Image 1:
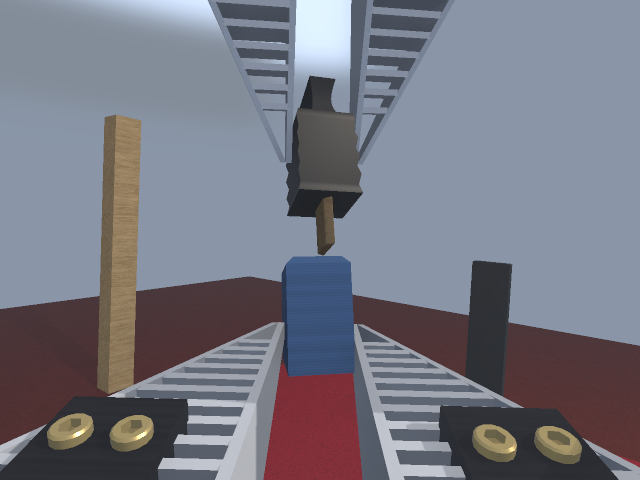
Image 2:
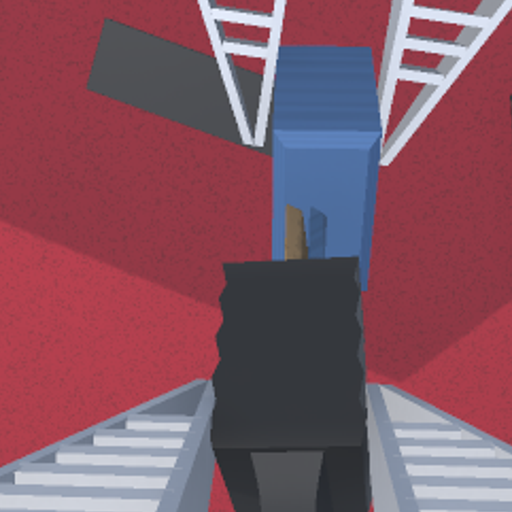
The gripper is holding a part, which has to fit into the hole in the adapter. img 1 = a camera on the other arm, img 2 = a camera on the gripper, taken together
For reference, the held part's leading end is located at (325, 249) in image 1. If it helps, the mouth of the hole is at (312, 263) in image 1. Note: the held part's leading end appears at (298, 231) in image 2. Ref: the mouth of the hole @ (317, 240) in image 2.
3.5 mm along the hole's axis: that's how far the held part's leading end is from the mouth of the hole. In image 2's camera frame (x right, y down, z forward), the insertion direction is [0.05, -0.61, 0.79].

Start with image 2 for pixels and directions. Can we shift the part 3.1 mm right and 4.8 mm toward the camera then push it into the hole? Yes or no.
No. That move goes the wrong way. Tilt the part's back end 9° toward the camera, pivoting on its tip. Twist it 7° clockwise, as seen from its back end. Move the part 3.1 mm right and 4.8 mm away from the camera. Then guide it straight in.
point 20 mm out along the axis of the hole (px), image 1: (310, 199)
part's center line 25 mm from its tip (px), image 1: (321, 173)
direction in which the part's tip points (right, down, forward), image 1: [0.05, 0.94, -0.33]
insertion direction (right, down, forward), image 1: [0.03, 0.98, -0.18]
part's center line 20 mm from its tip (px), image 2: (296, 338)
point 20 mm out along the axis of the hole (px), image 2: (319, 329)
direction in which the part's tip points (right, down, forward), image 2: [0.05, -0.73, 0.68]
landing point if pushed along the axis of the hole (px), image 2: (298, 217)
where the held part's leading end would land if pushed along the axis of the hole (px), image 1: (325, 261)
